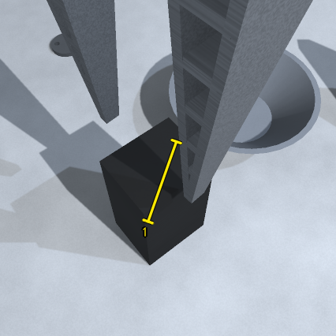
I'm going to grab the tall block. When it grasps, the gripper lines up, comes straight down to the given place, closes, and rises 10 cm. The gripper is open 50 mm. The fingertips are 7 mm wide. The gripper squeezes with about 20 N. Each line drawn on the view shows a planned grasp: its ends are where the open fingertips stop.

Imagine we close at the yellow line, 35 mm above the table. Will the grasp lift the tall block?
No.
